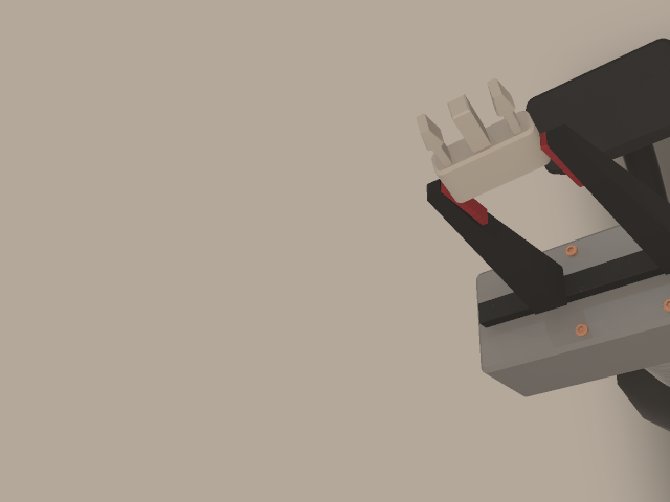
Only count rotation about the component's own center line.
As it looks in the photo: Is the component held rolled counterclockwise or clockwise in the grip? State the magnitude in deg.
Counterclockwise, 12.0 degrees
